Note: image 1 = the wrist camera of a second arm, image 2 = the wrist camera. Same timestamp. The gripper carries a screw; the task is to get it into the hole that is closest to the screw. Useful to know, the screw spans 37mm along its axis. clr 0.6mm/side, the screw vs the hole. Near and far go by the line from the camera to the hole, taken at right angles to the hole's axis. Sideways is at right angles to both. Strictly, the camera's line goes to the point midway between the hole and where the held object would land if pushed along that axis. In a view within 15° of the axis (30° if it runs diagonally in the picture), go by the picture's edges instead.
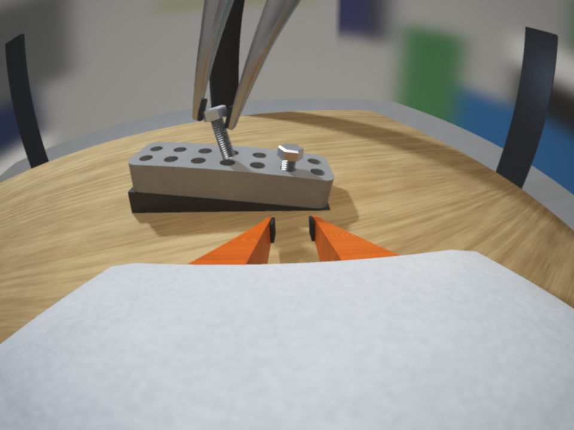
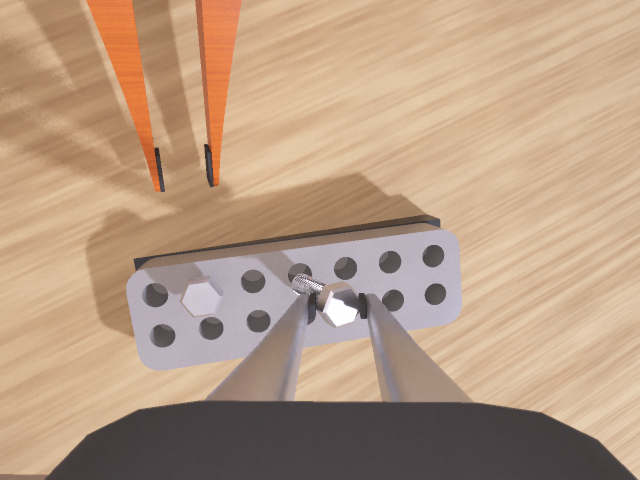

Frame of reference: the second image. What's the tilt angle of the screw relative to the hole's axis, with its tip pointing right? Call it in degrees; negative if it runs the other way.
-18
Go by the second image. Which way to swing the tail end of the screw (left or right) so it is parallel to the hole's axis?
left
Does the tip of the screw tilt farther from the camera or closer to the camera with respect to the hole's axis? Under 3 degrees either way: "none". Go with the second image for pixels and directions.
closer
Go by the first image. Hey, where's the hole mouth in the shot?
(227, 162)
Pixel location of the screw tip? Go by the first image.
(228, 157)
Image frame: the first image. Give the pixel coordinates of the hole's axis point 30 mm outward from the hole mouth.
(229, 121)
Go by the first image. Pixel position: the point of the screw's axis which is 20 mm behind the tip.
(220, 131)
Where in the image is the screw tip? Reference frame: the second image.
(300, 283)
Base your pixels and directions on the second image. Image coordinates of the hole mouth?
(300, 274)
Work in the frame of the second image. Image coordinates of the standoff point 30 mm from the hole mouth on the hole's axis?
(308, 293)
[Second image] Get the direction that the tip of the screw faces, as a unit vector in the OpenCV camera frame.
[-0.49, -0.16, 0.86]
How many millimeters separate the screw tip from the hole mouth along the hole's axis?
2.6 mm
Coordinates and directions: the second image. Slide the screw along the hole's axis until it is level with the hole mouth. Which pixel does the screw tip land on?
(300, 281)
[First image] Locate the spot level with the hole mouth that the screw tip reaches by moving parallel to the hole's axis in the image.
(228, 160)
